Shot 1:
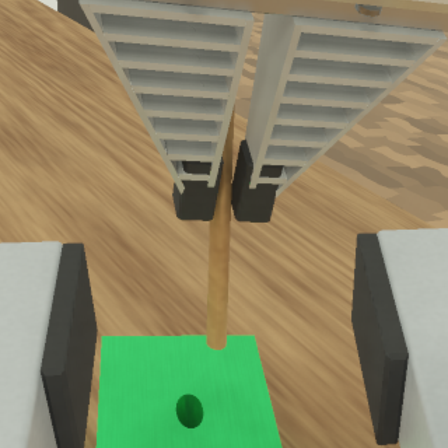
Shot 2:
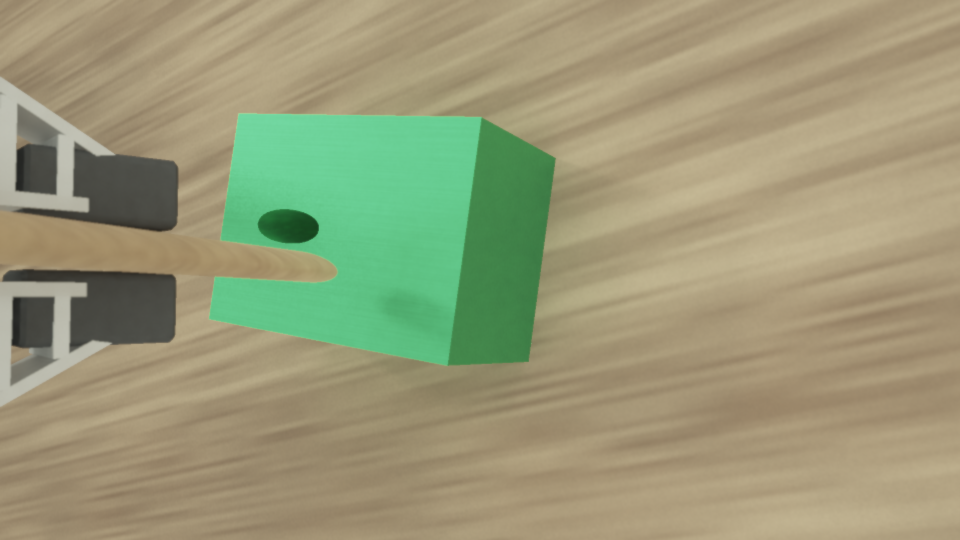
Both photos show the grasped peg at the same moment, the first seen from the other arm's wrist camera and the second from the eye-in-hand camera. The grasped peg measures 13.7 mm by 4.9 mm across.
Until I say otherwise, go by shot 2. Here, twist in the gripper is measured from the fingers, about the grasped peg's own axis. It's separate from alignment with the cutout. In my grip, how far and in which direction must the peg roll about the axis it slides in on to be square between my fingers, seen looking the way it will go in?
9° counterclockwise

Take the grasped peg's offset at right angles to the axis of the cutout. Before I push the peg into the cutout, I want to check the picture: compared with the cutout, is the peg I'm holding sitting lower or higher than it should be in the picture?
lower

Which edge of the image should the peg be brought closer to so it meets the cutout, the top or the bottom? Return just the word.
top

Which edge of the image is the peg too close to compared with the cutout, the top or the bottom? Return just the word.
bottom

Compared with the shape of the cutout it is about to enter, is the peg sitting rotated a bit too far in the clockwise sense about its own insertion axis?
Yes

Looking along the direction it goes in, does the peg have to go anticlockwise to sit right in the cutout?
Yes

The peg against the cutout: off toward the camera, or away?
toward the camera

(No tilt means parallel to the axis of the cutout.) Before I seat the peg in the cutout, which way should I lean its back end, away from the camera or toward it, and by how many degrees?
Away from the camera, by 13 degrees.
